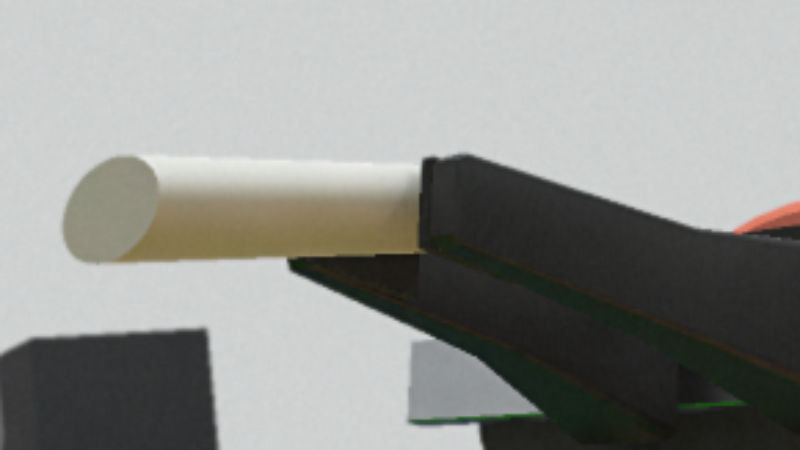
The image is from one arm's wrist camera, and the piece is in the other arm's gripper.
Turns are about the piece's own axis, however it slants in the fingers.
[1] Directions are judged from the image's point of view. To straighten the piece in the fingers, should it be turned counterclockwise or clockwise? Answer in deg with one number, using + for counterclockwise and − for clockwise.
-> -16.5
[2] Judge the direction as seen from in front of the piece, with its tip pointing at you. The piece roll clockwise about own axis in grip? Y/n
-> no
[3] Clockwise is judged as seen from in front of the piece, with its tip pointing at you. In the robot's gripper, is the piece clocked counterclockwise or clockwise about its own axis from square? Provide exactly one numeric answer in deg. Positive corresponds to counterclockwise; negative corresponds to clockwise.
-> 16.5
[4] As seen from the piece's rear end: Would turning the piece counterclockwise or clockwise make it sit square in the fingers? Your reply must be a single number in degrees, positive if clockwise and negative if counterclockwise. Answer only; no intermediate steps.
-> -16.5
